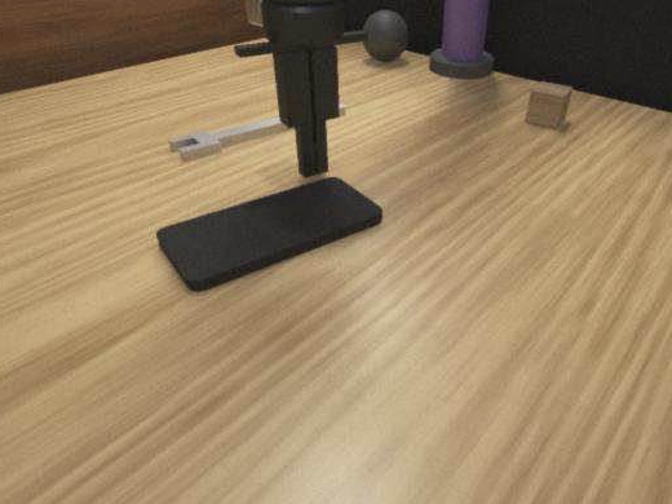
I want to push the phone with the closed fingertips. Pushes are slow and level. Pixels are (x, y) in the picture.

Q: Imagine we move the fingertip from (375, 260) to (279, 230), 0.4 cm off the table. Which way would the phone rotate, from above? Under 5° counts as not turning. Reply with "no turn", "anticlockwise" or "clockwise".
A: no turn
